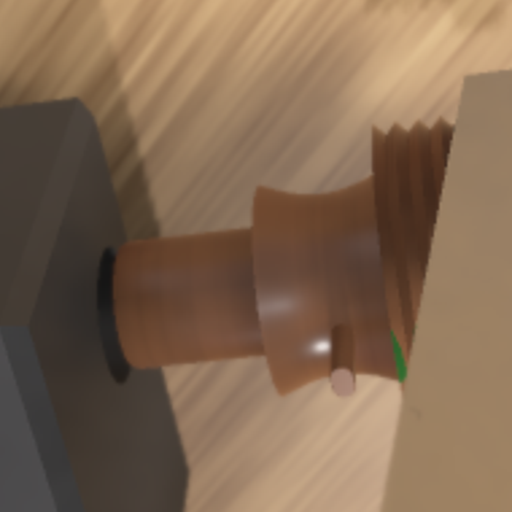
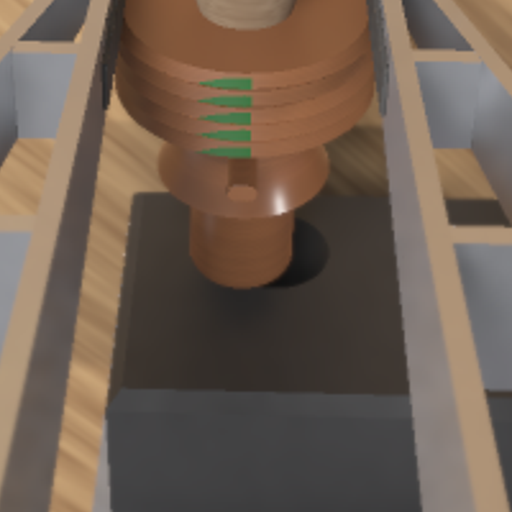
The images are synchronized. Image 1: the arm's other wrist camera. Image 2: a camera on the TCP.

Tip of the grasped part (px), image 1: (129, 305)
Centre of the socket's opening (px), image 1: (116, 314)
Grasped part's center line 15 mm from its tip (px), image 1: (269, 289)
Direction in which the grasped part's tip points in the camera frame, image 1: [-0.98, 0.14, 0.14]
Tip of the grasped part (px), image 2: (241, 254)
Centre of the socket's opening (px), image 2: (273, 249)
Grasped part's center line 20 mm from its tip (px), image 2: (243, 131)
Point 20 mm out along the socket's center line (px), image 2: (277, 130)
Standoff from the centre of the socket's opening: 3 mm
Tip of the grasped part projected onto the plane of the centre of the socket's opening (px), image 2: (240, 272)
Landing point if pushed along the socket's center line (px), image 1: (100, 308)
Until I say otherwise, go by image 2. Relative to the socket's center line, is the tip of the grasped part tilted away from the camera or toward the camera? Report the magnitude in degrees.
0°
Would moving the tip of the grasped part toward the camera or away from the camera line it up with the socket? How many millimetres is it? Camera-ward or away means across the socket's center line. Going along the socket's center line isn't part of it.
5 mm away
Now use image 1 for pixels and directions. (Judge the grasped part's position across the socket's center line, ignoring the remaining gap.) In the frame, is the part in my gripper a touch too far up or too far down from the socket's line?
up
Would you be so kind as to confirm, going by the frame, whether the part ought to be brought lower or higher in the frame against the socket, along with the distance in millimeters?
Lower, 1 mm
